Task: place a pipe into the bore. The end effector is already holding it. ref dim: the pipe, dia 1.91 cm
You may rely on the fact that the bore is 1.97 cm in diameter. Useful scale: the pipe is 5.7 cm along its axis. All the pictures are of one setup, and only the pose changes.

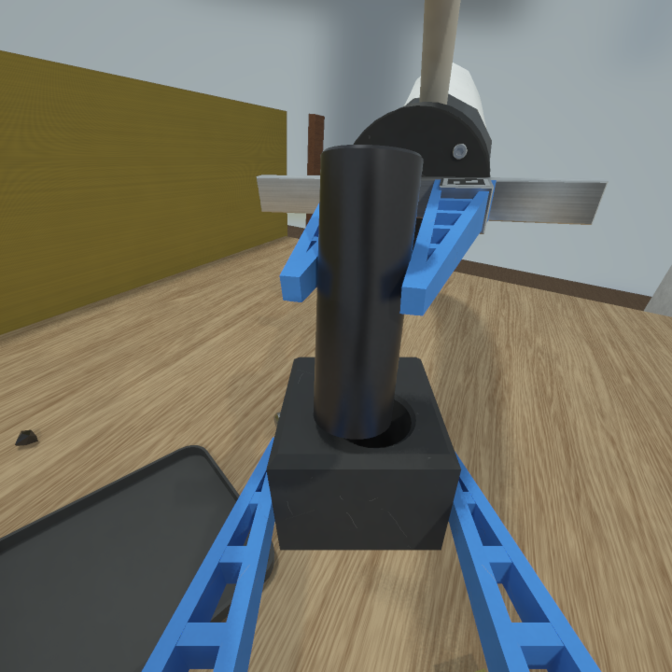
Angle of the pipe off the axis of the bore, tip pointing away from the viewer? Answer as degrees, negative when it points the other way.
-9
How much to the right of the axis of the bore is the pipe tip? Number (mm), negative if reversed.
-5.1
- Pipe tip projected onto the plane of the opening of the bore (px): [352, 421]
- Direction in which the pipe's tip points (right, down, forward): [-0.06, 0.94, 0.34]
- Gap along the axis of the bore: 2.3 mm

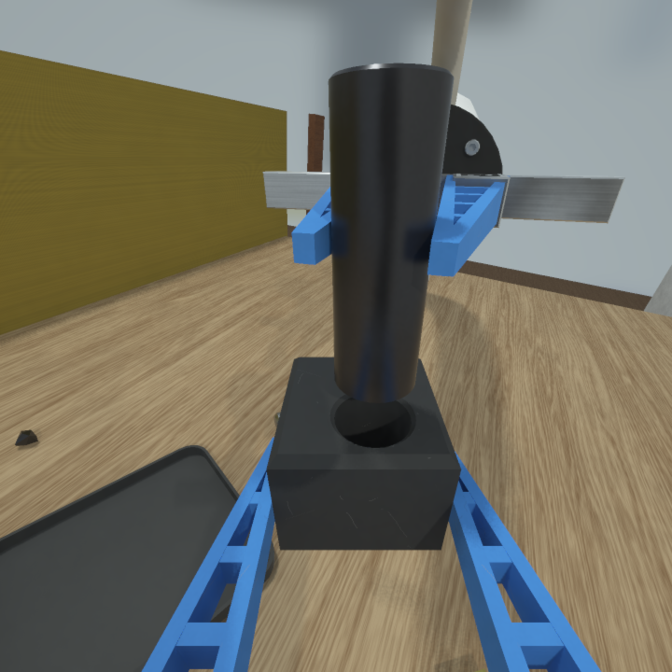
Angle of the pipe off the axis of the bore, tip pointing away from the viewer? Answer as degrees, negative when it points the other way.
0
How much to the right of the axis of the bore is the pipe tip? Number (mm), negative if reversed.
0.0
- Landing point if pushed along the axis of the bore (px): [372, 415]
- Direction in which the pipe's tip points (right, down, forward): [0.00, 0.87, 0.49]
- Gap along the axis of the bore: 12.1 mm

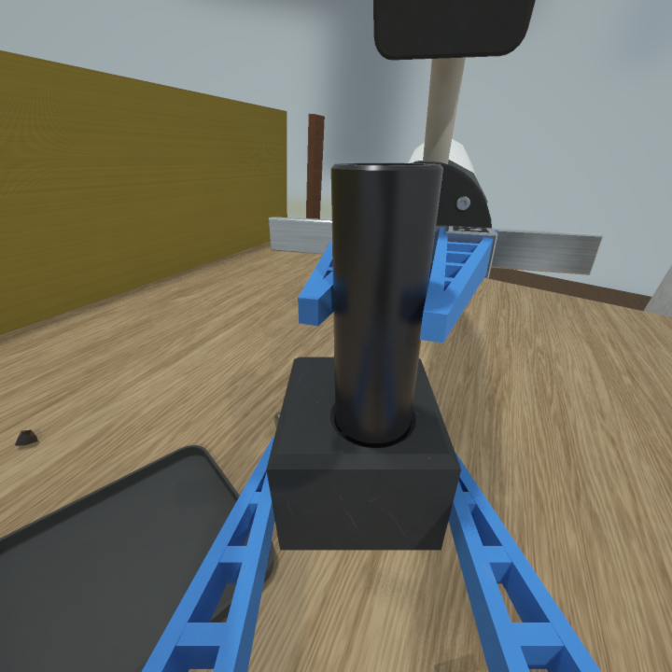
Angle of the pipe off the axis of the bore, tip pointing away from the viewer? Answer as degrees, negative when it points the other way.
0
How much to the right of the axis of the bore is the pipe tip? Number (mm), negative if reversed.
0.0
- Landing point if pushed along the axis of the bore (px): [372, 415]
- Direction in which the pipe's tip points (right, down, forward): [0.00, 0.87, 0.48]
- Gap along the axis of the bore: 0.2 mm
